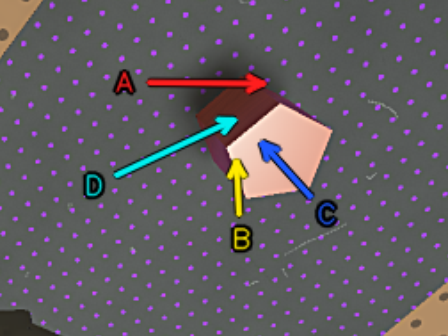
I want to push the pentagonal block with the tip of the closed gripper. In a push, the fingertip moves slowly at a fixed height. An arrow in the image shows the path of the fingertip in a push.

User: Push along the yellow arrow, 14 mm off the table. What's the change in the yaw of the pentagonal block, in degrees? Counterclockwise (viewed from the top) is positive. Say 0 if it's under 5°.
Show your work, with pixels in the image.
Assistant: The push goes from (239, 214) to (236, 161).
In the image, it goes mostly up.
The center of mass is at (258, 137). Projected to the push's height, it's at (253, 132).
The push's line passes left of the center of mass.
Pushing up, left of the center of mass, turns it clockwise.
Answer: -10
